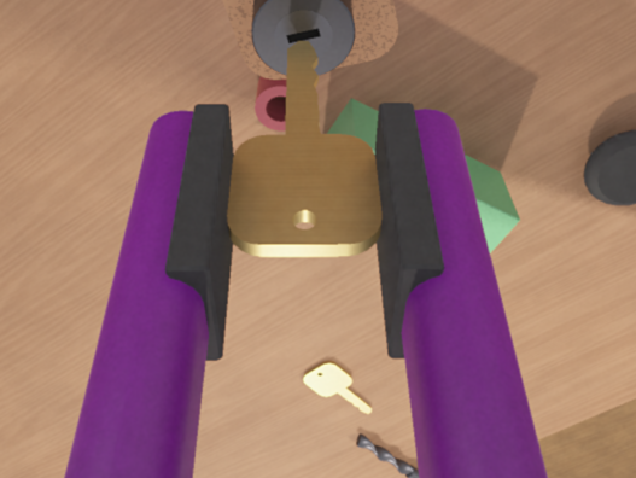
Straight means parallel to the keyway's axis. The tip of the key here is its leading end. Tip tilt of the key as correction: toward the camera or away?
As correction, the tip should be tilted 4° away from the camera.
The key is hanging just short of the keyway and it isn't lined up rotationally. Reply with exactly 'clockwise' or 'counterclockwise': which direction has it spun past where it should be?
clockwise
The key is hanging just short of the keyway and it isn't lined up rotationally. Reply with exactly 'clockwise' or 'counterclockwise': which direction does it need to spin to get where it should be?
counterclockwise
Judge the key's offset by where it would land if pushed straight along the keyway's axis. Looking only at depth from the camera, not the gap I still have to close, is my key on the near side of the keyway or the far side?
It's on the far side.
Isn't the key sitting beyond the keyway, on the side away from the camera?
Yes
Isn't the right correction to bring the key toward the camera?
Yes
